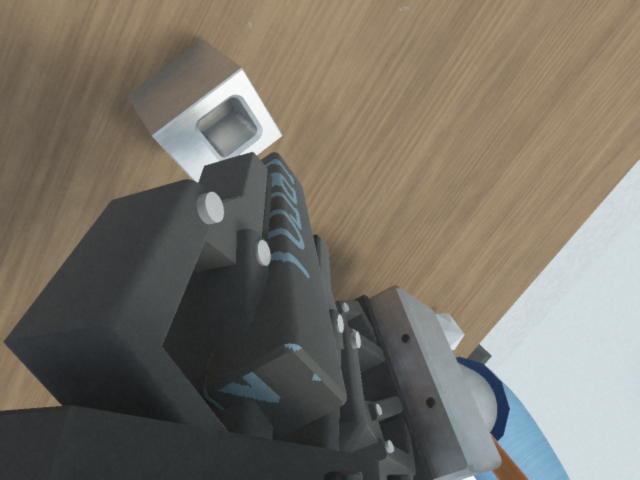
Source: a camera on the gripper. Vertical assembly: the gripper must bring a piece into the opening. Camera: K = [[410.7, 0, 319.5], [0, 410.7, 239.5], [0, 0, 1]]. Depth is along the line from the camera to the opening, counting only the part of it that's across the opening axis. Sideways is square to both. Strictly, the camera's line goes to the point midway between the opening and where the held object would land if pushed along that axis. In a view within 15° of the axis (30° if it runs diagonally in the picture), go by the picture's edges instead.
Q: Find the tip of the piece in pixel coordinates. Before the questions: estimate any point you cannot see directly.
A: (269, 183)

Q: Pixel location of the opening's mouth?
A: (230, 130)

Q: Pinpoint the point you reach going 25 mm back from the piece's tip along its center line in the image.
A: (271, 219)

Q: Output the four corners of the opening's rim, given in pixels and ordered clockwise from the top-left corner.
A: (196, 126), (237, 95), (261, 133), (224, 162)

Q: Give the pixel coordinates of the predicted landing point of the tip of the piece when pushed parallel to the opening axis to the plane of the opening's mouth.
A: (230, 141)

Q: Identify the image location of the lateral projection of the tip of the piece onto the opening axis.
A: (270, 171)

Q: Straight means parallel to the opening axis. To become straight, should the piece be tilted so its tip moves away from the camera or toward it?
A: It should be tilted so its tip moves toward the camera.

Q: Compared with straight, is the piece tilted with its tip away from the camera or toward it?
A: It's tilted with its tip away from the camera.

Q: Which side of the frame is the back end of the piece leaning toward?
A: Left

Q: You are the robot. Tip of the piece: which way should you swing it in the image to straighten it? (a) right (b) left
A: b

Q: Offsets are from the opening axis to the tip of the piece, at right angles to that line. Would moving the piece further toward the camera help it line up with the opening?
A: Yes

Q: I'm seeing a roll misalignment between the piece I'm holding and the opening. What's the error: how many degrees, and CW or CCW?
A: 3° CCW

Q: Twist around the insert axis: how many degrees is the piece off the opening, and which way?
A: 3°, counterclockwise
